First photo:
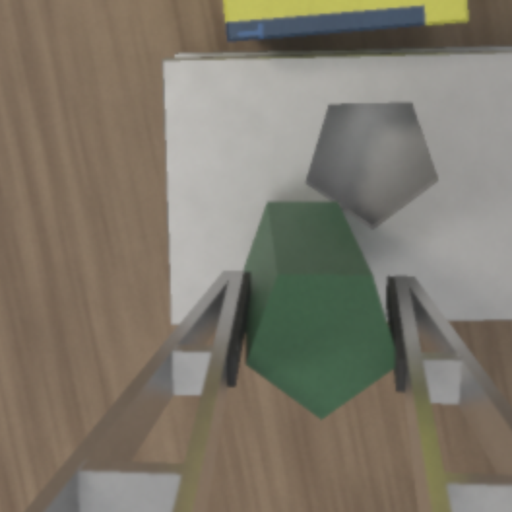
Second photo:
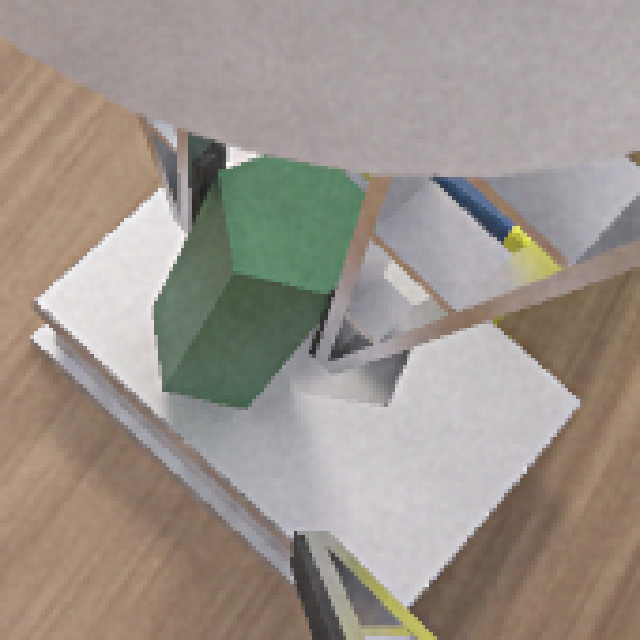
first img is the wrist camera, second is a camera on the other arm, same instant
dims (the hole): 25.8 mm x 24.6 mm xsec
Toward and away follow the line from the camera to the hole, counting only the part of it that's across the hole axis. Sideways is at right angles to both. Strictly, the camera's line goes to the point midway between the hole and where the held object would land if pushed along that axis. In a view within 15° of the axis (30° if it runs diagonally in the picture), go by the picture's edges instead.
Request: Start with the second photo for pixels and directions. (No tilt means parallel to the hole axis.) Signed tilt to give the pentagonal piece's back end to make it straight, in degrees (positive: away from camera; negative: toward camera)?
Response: +2°

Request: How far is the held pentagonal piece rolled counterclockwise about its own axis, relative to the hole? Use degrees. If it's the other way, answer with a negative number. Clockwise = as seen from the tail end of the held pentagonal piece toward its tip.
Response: -3

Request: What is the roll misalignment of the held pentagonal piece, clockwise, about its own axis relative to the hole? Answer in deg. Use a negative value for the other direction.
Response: 3

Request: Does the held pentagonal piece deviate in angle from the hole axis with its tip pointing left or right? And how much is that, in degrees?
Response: left, 5°

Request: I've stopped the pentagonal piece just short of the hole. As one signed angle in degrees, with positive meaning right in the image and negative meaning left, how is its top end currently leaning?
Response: 5°

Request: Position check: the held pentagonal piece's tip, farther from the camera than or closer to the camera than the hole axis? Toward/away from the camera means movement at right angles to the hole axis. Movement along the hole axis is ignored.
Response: closer

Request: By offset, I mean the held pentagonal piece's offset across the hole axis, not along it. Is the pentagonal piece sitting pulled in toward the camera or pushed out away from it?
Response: Pulled in toward the camera, 11.8 mm.
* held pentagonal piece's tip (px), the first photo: (301, 249)
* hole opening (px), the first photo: (371, 160)
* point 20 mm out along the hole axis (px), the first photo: (375, 179)
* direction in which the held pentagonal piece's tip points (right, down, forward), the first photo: [-0.06, -0.05, 1.00]
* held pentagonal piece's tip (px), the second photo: (214, 345)
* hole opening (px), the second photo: (345, 336)
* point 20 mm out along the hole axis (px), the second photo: (374, 285)
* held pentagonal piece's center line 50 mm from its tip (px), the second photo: (294, 222)
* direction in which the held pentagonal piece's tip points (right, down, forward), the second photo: [-0.09, 0.39, 0.92]
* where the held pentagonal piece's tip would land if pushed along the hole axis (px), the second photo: (213, 347)
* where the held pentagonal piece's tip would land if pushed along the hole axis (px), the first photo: (301, 248)

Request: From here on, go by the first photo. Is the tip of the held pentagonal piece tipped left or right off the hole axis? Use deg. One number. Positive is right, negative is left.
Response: -5
